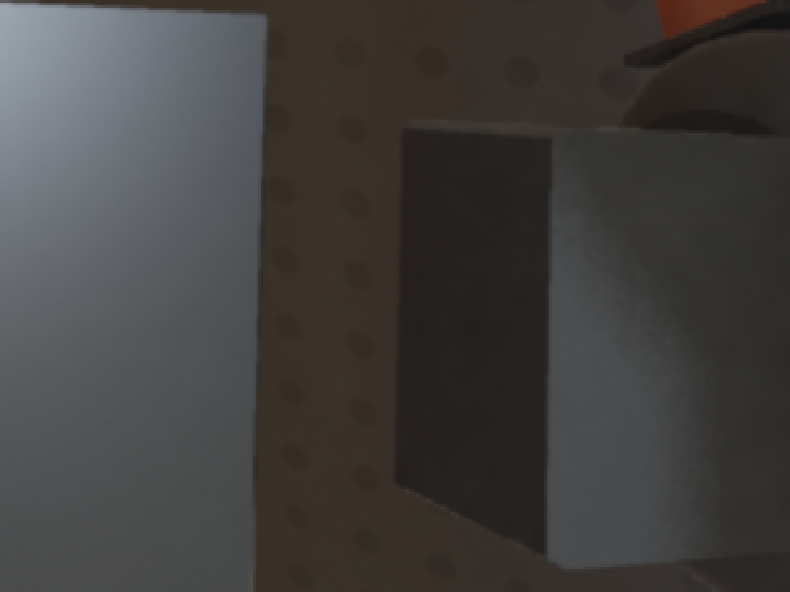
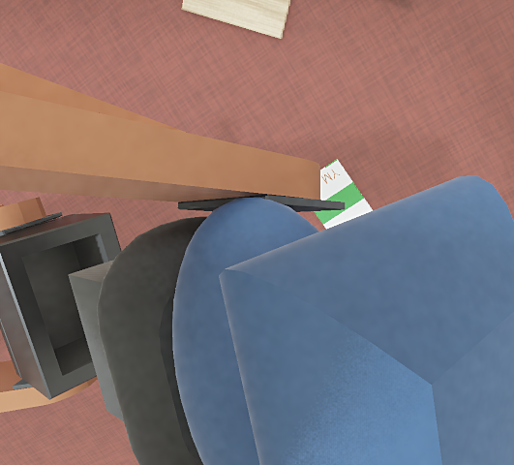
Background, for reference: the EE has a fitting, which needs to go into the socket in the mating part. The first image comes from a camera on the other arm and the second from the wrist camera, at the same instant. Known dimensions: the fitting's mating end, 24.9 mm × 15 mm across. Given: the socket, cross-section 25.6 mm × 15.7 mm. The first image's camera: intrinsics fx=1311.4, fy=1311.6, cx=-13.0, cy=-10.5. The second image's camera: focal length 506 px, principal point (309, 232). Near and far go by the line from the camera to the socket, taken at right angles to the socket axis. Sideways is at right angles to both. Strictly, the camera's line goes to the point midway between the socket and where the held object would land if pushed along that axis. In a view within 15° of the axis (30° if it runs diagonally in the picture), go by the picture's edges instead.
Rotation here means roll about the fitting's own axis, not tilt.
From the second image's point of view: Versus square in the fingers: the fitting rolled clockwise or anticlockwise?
Anticlockwise
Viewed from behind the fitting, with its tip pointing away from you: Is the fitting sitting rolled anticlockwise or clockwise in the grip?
Anticlockwise
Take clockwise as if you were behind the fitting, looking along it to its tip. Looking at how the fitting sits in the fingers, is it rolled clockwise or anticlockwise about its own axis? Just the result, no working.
Anticlockwise
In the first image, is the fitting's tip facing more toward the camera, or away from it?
Toward
